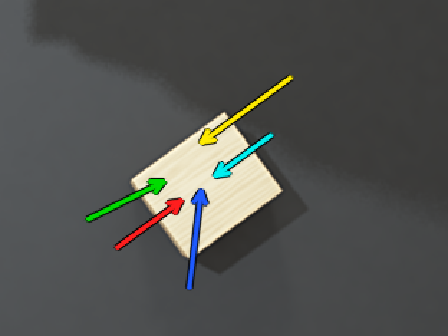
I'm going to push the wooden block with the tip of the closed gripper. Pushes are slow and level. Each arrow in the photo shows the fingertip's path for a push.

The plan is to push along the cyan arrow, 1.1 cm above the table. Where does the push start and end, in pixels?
From (271, 135) to (215, 175)

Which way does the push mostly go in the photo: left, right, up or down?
left

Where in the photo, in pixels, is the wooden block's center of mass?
(203, 186)

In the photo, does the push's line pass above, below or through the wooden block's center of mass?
Through it

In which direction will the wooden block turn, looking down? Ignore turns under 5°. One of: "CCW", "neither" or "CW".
neither
